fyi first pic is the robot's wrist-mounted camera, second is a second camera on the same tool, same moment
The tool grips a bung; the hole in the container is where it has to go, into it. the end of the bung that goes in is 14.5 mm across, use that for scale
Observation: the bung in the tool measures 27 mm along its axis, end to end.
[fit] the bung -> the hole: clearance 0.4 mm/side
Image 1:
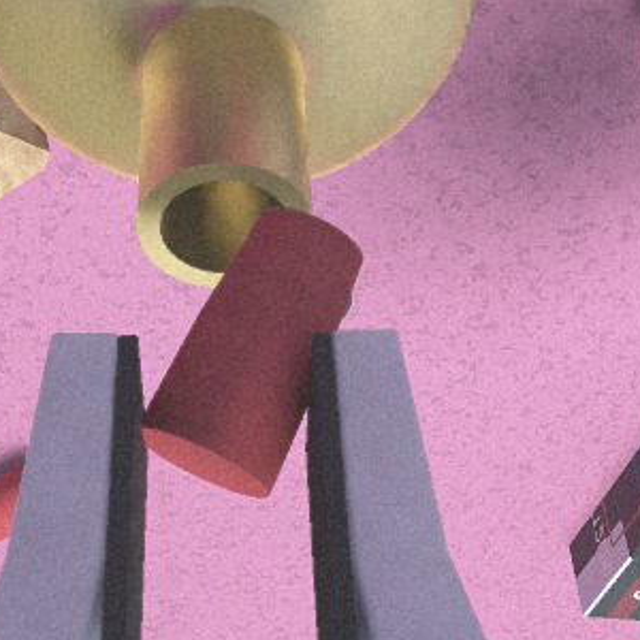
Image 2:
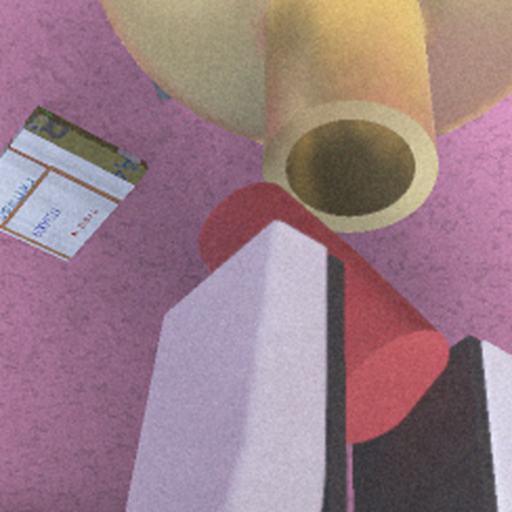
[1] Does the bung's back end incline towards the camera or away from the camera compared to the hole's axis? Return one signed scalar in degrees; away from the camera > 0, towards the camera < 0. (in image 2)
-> 1

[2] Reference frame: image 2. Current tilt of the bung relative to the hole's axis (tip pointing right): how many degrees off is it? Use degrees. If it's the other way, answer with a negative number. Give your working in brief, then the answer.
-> Tip at [245, 226]
20 mm back along its center line: [347, 340]
If it were straight, that would be at [240, 363]
The difference has a component of 106.9 px right
At about 9.72 px/mm, that's 106.9 / 9.72 = 11.0 mm
Its back end leans asin(11.0 / 20) = 33° that way, so its tip points left
So: -33
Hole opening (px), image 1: [225, 228]
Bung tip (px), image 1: [311, 238]
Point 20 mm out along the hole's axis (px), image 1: [227, 361]
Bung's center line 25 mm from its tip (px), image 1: [212, 442]
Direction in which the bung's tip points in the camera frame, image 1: [0.41, -0.87, 0.28]
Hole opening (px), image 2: [350, 169]
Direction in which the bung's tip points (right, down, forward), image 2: [-0.60, -0.63, 0.49]
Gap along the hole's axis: 9.4 mm
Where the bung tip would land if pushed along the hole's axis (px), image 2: [246, 170]
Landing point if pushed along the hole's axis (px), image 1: [307, 178]

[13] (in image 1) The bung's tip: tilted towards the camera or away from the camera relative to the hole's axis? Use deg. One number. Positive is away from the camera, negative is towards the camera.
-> -21

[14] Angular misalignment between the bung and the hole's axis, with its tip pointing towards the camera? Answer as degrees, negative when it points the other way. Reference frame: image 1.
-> 21

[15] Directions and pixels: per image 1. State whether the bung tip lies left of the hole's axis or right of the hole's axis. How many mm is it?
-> Right, 9.6 mm

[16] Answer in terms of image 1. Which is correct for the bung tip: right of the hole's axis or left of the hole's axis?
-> Right
